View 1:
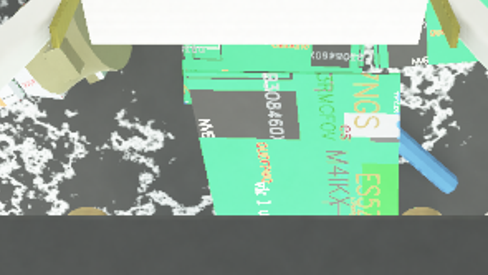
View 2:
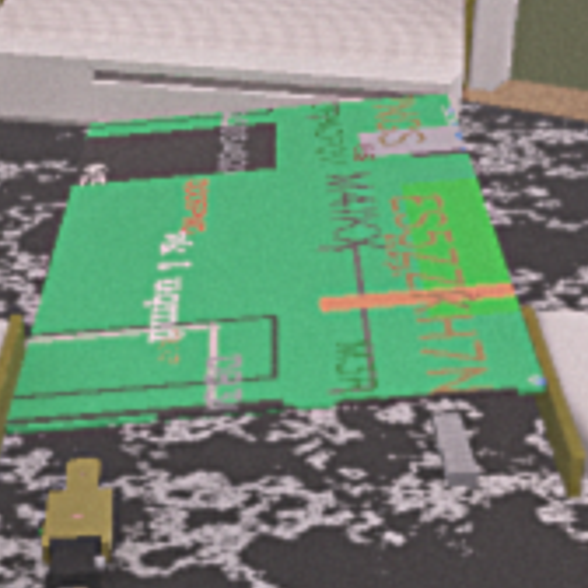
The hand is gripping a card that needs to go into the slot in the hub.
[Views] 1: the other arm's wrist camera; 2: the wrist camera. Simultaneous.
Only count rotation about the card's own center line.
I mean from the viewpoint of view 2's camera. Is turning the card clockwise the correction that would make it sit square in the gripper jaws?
Yes
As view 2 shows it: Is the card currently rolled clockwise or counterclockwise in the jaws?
Counterclockwise
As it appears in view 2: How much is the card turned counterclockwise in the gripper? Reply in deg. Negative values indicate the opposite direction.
4
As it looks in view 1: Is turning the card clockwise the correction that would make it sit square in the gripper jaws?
No
